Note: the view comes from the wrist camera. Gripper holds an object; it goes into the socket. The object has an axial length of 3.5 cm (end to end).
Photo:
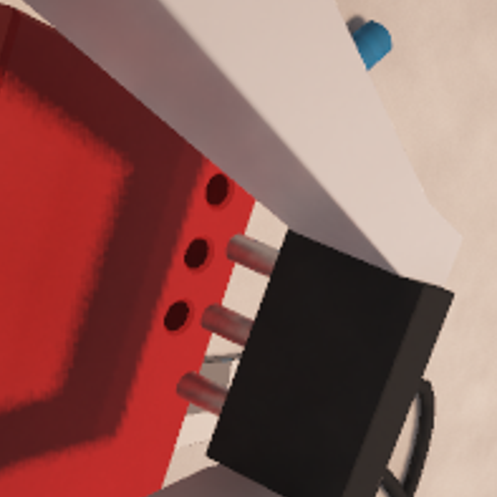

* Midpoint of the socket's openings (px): (199, 254)
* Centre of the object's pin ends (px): (211, 316)
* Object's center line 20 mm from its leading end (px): (313, 364)
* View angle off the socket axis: 52 deg
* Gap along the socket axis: 13.7 mm
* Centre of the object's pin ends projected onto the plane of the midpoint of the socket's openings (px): (144, 288)
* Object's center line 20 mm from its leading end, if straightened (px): (315, 360)

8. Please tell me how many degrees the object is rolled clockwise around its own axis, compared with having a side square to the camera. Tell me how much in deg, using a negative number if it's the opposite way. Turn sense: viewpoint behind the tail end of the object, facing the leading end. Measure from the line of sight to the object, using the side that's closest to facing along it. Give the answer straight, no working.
-13

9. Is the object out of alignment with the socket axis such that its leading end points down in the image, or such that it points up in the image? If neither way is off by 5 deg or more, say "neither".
neither

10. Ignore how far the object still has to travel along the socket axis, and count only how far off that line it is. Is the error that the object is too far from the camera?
No

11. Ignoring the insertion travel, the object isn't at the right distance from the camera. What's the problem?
It's too close to the camera.

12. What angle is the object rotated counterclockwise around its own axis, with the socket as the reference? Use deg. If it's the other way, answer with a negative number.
0
